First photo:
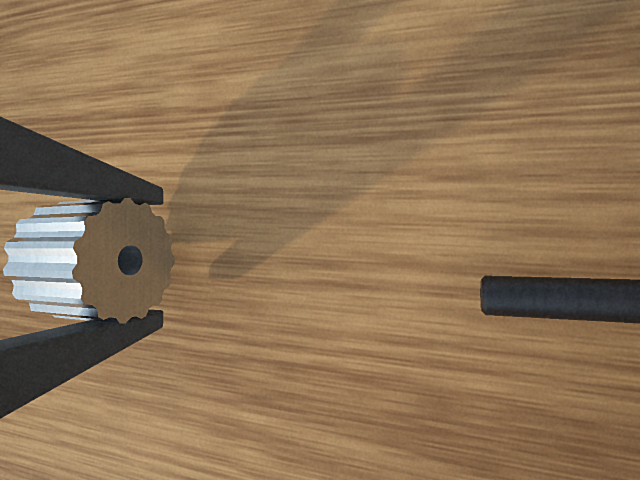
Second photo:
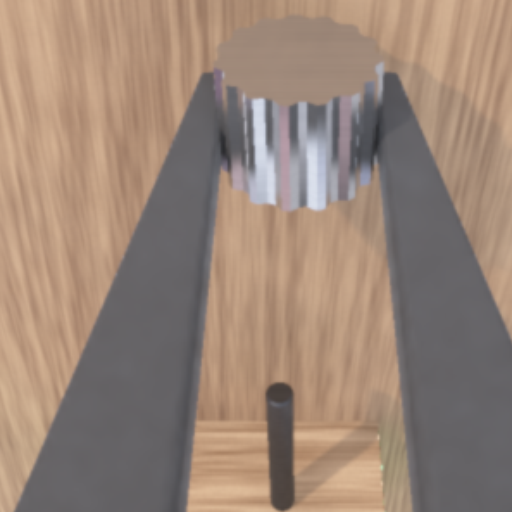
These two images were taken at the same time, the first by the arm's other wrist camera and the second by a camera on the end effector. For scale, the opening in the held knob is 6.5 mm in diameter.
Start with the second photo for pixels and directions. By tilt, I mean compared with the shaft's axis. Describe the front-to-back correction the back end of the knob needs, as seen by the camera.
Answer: Leaning toward the camera
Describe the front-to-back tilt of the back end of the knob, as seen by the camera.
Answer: Leaning away from the camera
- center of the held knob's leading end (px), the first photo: (130, 260)
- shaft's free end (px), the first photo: (481, 295)
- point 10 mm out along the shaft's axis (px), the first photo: (416, 292)
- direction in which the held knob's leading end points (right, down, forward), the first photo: [0.92, -0.01, -0.38]
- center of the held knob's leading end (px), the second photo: (299, 158)
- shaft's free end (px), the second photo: (279, 392)
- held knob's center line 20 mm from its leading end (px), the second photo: (298, 58)
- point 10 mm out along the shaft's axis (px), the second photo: (278, 366)
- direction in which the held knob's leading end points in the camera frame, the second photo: [0.01, 0.81, 0.59]
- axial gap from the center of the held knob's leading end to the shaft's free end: 69.9 mm
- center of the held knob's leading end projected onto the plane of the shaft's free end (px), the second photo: (299, 389)
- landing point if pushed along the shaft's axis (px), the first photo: (480, 267)
